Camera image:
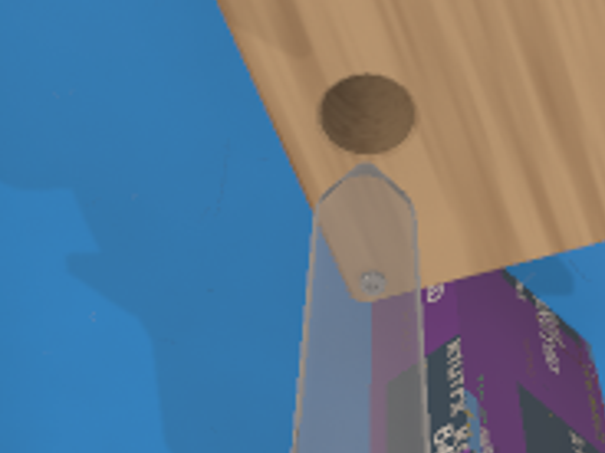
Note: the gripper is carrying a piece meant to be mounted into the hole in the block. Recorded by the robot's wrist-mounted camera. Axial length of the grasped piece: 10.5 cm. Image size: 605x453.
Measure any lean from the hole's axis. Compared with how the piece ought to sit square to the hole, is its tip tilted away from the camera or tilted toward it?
Away from the camera
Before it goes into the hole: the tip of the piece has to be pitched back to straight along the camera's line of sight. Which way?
Toward the lens
